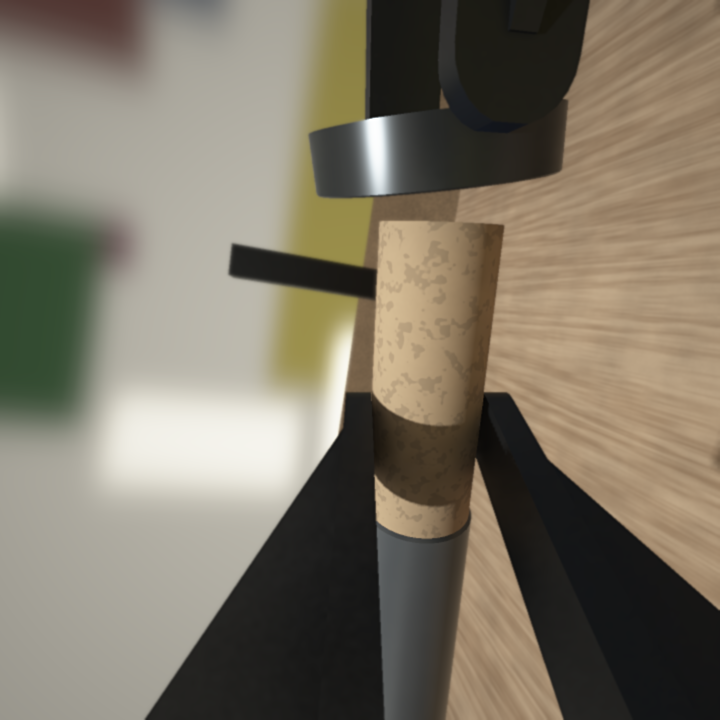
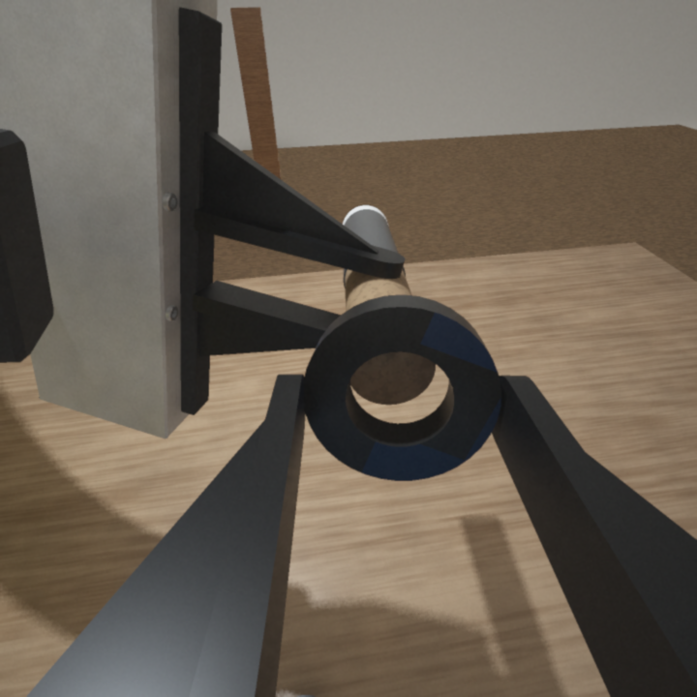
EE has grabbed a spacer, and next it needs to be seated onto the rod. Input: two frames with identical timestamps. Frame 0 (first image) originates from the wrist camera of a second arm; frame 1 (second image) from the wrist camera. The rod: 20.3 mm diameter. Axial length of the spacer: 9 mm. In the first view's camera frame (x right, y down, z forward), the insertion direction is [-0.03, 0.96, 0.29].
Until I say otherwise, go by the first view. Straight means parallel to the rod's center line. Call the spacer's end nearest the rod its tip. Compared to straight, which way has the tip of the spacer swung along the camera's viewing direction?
Away from the camera

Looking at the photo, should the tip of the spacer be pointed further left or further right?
It should be pointed further left.

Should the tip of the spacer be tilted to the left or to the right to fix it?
The tip should be tilted to the left.

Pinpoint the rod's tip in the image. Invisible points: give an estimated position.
(440, 223)

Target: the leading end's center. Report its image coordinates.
(432, 182)

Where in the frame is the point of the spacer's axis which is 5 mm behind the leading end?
(432, 148)

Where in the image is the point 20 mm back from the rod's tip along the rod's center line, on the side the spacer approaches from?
(451, 85)

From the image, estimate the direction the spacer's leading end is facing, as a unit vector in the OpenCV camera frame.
[0.10, 0.90, 0.43]

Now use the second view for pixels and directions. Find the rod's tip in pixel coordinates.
(391, 370)

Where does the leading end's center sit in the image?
(398, 381)

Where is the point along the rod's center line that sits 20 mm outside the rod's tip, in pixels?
(402, 431)

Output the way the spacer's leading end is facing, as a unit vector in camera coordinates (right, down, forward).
[0.11, -0.37, 0.92]

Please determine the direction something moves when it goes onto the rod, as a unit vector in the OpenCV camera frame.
[-0.02, -0.52, 0.85]

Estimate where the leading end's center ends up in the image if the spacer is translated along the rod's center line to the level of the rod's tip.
(395, 364)

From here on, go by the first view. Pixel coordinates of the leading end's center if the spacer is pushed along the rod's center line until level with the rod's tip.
(429, 223)
